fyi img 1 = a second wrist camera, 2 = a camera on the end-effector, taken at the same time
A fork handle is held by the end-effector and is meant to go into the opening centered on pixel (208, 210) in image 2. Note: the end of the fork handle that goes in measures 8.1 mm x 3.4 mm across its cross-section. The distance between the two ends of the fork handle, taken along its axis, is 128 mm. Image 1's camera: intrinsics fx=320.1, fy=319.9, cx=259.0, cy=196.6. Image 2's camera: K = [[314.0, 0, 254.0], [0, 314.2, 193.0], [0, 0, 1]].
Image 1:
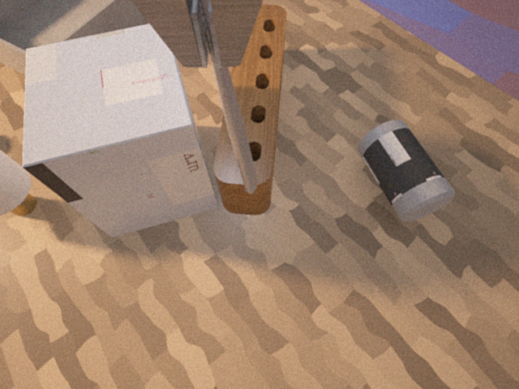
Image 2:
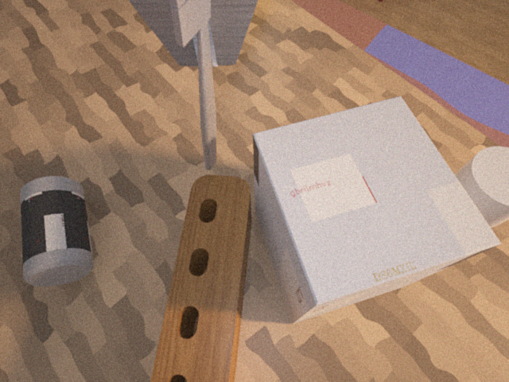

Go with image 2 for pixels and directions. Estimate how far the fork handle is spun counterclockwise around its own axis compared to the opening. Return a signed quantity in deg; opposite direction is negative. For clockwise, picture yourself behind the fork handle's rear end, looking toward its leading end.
-25
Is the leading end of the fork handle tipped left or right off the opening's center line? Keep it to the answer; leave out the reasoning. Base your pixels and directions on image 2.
left
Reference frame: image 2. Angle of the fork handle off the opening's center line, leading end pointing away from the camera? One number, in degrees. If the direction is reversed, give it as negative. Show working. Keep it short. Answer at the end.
If it were straight, the fork handle would be seen about 32° from end-on
It's seen about 23° from end-on
Its rear end leans 32 - 23 = 9° towards the camera, so its leading end points away from the camera
Answer: 9
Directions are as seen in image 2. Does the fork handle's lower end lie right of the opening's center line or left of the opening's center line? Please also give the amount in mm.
7.8 mm right
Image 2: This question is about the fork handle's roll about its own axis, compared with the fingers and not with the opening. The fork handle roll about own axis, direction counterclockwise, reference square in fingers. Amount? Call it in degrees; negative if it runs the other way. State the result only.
-32
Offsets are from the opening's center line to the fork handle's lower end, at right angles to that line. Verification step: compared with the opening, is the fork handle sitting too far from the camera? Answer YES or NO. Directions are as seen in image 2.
YES
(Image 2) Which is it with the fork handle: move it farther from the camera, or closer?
Move it closer to the camera, 22.7 mm.
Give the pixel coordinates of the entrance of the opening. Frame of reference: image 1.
(253, 151)
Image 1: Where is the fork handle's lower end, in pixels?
(252, 190)
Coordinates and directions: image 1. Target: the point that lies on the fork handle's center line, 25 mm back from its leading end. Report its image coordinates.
(243, 156)
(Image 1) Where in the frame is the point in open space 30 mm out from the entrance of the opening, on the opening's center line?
(251, 112)
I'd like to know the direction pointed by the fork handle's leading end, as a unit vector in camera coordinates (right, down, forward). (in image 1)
[0.14, 0.56, 0.82]
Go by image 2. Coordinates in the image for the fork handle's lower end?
(210, 166)
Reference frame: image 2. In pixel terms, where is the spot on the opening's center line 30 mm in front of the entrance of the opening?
(197, 180)
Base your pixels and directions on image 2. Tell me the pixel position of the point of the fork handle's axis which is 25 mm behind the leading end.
(209, 144)
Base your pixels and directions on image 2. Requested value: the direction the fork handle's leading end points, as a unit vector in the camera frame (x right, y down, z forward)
[-0.11, 0.31, 0.94]
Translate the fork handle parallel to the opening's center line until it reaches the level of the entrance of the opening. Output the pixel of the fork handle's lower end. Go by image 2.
(211, 168)
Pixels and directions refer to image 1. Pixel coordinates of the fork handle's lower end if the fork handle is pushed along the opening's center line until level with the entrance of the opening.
(252, 191)
